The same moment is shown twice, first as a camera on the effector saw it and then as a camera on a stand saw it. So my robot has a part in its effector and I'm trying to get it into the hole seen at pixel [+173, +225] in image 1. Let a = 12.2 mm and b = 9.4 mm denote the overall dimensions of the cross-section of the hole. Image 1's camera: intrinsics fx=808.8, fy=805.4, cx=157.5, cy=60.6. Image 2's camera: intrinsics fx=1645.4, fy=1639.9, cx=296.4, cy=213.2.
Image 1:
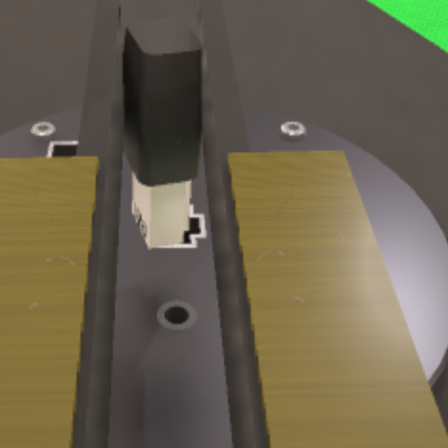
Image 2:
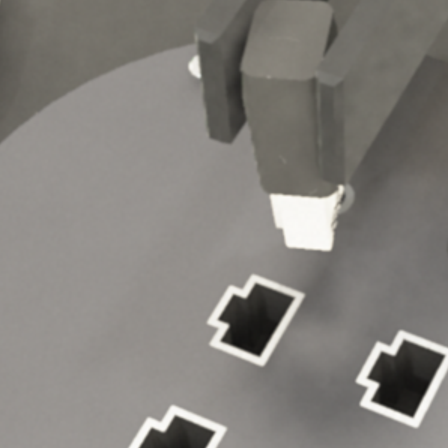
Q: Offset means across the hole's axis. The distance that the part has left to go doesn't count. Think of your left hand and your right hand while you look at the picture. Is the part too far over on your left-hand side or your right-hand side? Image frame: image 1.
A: It's too far over on the left-hand side.
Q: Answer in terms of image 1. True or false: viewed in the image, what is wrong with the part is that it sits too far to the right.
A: False
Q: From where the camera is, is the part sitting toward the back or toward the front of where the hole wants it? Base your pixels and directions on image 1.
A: front
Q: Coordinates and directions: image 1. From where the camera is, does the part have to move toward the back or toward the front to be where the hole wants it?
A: back
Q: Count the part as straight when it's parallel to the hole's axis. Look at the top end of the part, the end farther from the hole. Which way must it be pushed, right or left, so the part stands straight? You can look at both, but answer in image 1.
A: Left
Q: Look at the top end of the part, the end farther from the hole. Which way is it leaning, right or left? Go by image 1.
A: Right
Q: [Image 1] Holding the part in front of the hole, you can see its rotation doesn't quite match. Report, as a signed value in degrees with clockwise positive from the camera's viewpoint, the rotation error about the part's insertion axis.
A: -16 degrees
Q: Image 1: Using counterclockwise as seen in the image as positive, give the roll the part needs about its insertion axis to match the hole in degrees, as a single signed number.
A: -16
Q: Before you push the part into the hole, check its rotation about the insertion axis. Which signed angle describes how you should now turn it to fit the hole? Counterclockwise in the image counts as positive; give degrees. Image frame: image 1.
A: -16°
